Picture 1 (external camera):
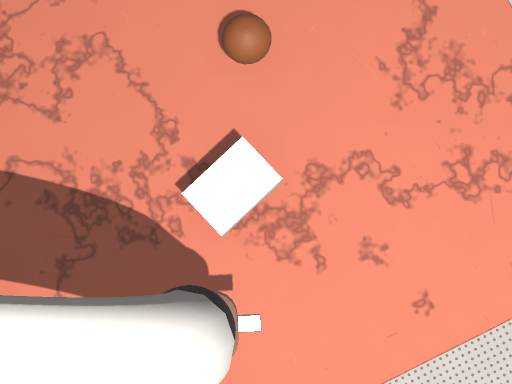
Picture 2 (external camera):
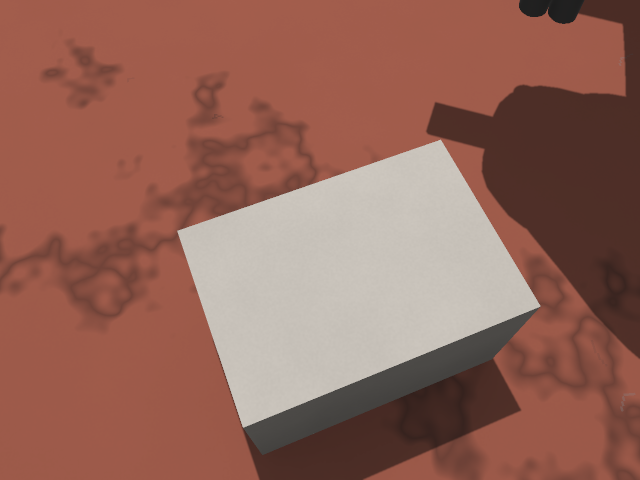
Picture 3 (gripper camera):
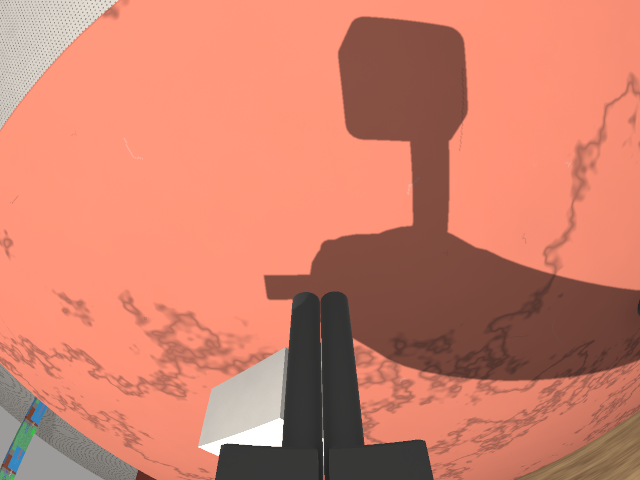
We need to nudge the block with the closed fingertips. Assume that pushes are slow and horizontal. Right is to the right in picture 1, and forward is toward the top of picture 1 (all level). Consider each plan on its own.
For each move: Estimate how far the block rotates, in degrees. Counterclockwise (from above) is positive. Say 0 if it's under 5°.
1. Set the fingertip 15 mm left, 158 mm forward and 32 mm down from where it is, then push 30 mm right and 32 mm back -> 0
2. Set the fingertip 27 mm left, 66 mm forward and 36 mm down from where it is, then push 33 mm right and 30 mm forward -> 0
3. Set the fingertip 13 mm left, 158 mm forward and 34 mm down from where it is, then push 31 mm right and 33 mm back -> 0
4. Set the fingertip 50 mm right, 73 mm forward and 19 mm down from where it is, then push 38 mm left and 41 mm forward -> -43
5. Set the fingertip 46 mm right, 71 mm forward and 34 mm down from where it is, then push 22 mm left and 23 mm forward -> -22
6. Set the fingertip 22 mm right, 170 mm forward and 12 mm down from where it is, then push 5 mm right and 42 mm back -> -21
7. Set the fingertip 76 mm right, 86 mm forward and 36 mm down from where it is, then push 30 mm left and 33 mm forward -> 26
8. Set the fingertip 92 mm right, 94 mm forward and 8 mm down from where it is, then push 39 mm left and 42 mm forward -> 34
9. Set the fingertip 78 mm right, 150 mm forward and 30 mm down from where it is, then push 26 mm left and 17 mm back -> 0
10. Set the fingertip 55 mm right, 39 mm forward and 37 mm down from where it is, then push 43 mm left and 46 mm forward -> -24
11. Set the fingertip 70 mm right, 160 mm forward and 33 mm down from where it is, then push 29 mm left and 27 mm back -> 0
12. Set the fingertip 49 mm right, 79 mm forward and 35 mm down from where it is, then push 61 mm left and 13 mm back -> -19
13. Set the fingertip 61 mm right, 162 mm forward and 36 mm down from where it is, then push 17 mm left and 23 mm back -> 0
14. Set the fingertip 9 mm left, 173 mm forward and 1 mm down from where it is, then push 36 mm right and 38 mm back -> -20
